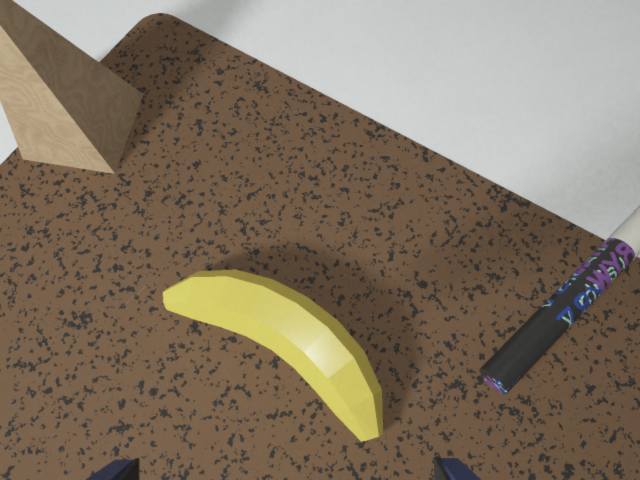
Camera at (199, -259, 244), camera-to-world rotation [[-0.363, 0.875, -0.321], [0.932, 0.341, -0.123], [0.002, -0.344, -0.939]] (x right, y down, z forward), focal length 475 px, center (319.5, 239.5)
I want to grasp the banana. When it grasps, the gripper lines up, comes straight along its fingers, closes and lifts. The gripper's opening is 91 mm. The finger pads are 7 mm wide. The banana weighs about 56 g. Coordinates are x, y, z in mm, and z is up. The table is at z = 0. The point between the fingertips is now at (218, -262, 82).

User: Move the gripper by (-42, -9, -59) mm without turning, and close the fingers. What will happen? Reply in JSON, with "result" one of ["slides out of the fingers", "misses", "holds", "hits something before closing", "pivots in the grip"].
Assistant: {"result": "slides out of the fingers"}

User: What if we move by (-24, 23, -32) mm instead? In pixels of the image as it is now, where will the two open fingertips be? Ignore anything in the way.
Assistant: (252, 418) and (489, 417)

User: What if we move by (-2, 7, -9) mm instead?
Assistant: (171, 468) and (449, 467)

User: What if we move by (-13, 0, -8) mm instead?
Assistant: (168, 424) and (439, 423)

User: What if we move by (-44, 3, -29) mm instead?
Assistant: (226, 348) and (456, 347)

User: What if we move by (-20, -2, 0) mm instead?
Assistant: (164, 402) and (445, 401)

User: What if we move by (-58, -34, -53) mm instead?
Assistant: (176, 297) and (373, 297)
